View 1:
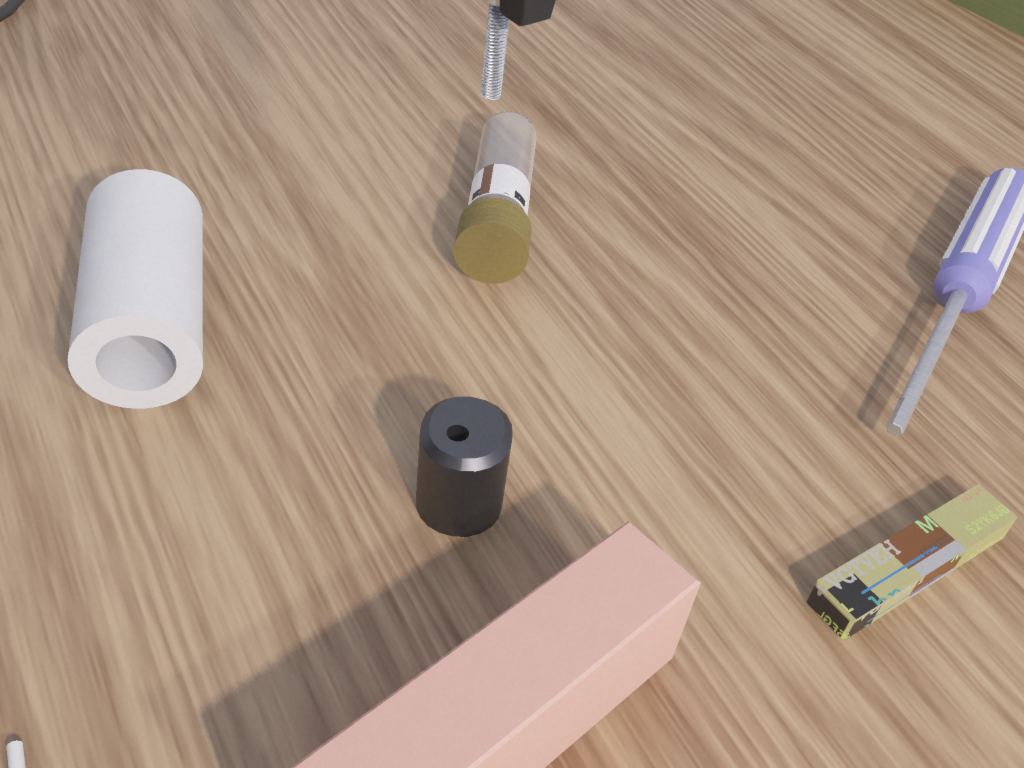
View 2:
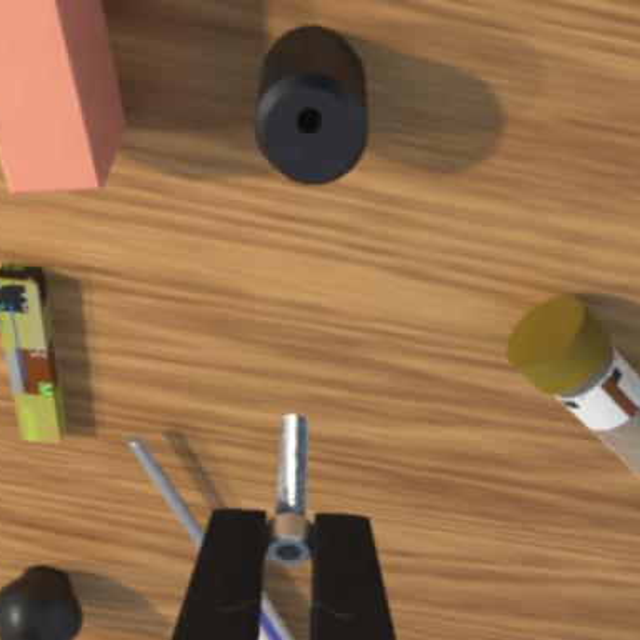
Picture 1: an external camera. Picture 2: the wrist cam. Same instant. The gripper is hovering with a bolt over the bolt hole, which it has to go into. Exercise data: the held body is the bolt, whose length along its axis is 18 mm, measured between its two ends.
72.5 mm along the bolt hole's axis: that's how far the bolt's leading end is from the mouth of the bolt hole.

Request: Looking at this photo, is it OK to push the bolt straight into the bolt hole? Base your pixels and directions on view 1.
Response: Yes. It's lined up and straight, so slide it straight in.
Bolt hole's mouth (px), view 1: (457, 433)
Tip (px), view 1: (490, 95)
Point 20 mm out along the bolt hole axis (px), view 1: (465, 357)
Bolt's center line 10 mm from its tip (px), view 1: (497, 31)
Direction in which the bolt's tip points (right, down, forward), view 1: [-0.10, 0.71, 0.70]
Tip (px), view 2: (295, 423)
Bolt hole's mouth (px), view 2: (309, 121)
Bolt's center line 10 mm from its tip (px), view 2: (291, 491)
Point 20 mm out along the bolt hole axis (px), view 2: (306, 181)
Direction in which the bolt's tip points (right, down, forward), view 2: [0.08, -0.75, 0.65]
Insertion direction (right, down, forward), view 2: [0.08, -0.75, 0.65]
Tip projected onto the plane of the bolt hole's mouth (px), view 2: (309, 121)
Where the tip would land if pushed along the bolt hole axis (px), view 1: (457, 433)
